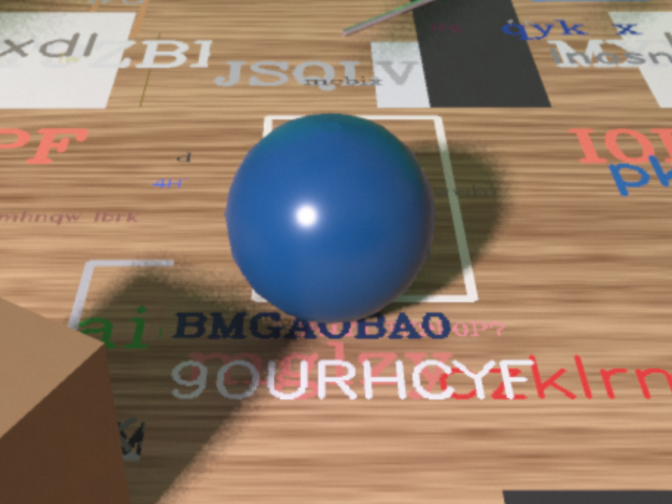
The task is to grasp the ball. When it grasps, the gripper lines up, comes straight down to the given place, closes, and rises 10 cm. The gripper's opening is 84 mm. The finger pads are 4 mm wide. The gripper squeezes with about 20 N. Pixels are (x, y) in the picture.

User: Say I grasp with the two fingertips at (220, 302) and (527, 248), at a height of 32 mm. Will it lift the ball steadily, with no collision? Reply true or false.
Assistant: false
